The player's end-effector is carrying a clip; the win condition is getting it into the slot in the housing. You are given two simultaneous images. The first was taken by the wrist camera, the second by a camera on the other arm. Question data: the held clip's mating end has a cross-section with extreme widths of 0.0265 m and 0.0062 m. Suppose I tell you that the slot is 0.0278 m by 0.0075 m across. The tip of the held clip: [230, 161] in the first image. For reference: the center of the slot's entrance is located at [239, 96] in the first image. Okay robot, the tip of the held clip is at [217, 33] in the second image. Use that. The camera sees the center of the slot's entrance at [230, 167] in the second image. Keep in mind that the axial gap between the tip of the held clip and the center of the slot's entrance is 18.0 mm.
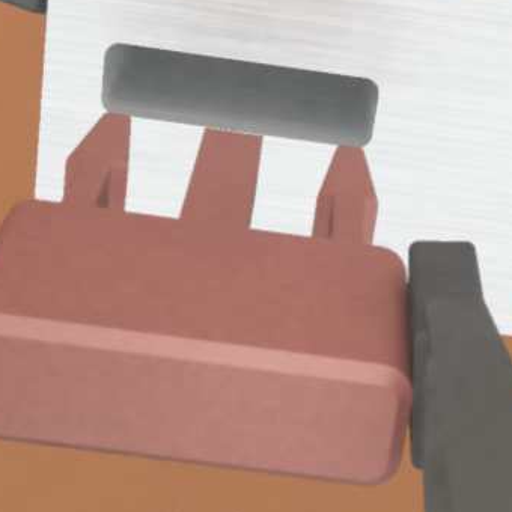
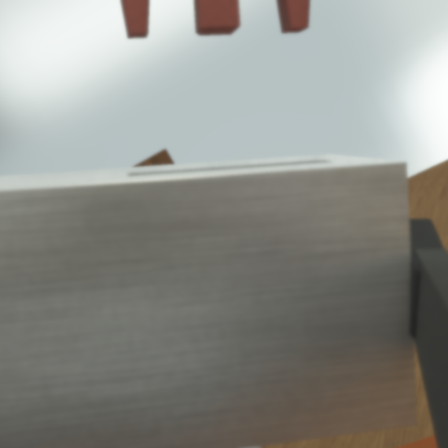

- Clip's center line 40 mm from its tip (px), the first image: [183, 365]
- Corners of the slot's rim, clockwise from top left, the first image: [105, 40], [381, 80], [370, 150], [99, 112]
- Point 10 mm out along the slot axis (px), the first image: [232, 128]
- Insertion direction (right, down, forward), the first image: [0.00, -0.41, 0.91]
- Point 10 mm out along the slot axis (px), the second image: [225, 93]
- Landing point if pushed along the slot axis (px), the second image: [226, 167]
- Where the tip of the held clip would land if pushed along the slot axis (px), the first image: [244, 100]
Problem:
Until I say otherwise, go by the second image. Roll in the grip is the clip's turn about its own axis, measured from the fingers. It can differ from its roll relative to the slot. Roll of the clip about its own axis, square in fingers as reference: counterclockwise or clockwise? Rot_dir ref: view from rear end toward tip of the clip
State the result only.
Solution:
Clockwise
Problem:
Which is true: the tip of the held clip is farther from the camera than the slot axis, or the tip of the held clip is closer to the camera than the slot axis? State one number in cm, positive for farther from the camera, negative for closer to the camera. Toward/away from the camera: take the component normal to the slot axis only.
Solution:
0.03
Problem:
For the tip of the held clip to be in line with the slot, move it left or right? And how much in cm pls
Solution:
Right, 0.05 cm
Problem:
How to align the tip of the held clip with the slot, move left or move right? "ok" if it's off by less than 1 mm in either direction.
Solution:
ok
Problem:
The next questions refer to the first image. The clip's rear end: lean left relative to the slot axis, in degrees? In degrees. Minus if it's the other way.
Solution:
0.2
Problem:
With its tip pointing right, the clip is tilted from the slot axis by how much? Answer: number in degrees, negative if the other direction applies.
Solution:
0.2
